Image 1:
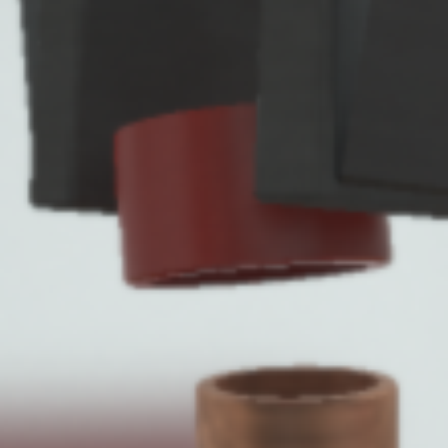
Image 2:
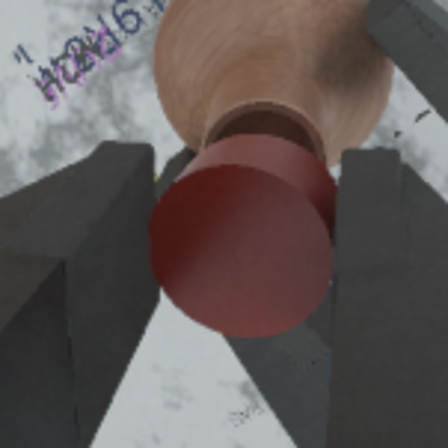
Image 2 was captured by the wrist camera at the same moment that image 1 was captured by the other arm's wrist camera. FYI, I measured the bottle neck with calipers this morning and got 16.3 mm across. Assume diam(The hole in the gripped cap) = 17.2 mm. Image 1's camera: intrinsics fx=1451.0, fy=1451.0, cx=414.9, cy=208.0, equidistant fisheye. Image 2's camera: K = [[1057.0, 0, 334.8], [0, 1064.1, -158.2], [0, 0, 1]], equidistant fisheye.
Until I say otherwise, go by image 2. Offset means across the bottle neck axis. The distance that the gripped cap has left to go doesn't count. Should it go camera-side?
Yes.

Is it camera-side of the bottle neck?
No.

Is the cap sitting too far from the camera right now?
Yes

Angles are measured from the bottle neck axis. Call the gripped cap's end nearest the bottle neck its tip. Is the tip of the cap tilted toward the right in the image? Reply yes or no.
yes

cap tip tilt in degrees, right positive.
10.4

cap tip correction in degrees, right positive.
-10.4

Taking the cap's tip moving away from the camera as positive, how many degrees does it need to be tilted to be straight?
-3.1°

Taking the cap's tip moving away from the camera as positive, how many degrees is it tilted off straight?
3.1°
